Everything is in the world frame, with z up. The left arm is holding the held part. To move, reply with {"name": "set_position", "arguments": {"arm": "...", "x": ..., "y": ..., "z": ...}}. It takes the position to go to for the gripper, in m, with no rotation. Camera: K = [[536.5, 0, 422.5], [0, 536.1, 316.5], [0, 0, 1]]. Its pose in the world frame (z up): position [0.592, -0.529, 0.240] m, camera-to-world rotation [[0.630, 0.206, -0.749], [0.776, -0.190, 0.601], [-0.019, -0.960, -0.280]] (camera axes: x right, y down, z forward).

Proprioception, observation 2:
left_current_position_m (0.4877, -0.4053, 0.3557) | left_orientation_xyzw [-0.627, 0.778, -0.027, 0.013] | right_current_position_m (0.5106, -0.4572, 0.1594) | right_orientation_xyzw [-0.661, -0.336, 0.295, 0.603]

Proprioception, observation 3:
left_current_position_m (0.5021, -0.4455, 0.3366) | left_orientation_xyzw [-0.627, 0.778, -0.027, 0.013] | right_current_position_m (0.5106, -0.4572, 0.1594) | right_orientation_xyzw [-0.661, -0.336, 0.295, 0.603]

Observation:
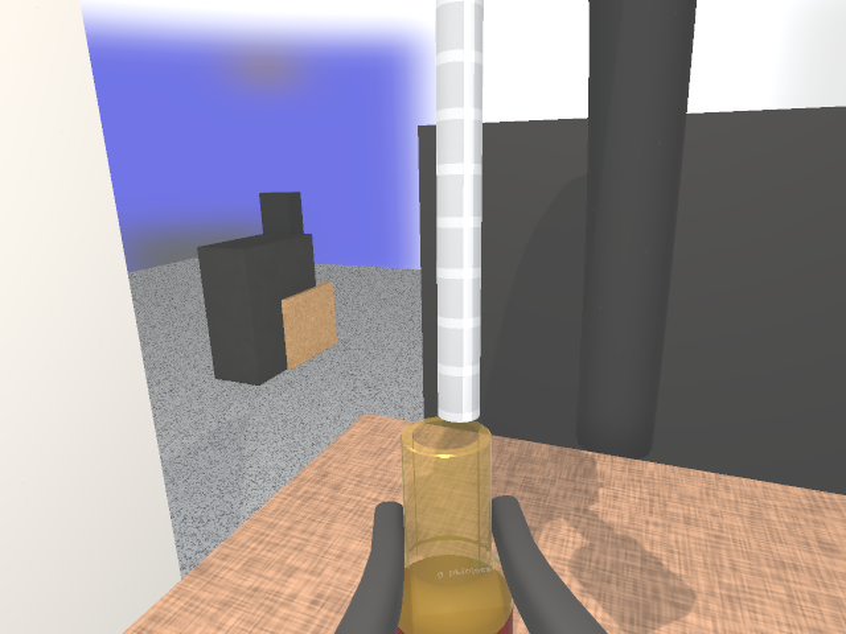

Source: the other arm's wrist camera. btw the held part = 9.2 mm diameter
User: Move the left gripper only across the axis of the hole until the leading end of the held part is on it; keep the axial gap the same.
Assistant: {"name": "set_position", "arguments": {"arm": "left", "x": 0.5011, "y": -0.4487, "z": 0.3366}}
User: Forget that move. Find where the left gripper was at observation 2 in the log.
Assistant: (0.4877, -0.4053, 0.3557)
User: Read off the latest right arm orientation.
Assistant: [-0.661, -0.336, 0.295, 0.603]
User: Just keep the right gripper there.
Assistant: {"name": "set_position", "arguments": {"arm": "right", "x": 0.5106, "y": -0.4572, "z": 0.1594}}
